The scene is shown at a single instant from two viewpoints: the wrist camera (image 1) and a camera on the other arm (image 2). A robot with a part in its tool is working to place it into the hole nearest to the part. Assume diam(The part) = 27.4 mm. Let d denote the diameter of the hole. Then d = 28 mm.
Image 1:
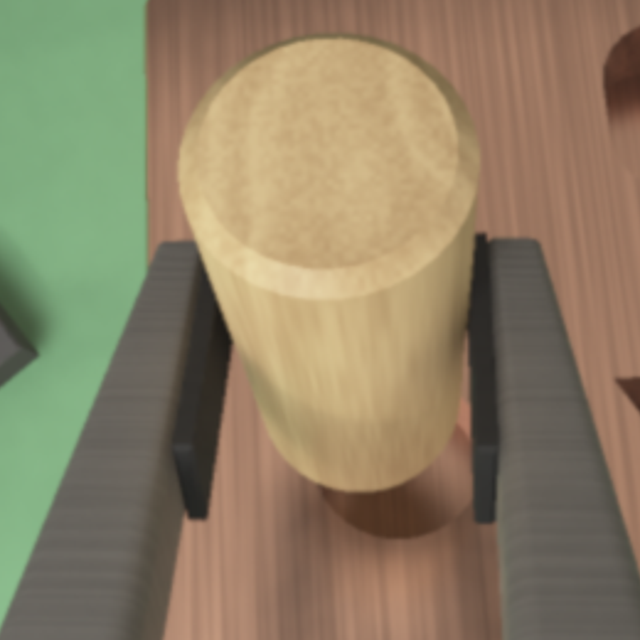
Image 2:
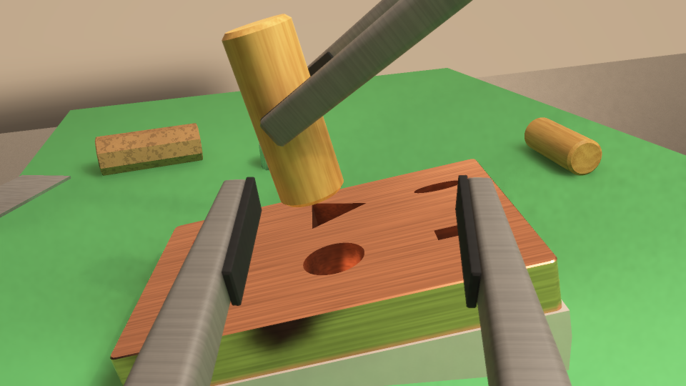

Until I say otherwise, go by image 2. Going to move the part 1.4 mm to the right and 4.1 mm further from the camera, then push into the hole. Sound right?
Not yet. Tilt the part's tail end 4° to the right, pivoting on its leading end. Then make that move, and push it straight in.
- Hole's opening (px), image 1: [397, 452]
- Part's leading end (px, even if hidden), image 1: [361, 398]
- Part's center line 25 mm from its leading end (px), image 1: [352, 334]
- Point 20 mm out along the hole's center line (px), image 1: [394, 425]
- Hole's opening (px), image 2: [333, 258]
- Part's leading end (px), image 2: [313, 194]
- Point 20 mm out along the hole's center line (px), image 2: [323, 218]
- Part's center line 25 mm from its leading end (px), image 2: [294, 138]
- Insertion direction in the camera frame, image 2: [0.22, 0.90, 0.37]
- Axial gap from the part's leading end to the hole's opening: 33.3 mm
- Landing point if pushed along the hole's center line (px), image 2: [331, 263]
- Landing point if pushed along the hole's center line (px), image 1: [371, 448]
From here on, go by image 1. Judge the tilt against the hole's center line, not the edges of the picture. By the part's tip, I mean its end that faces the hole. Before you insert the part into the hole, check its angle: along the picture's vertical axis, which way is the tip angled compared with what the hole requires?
Down
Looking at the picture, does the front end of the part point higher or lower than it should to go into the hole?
lower
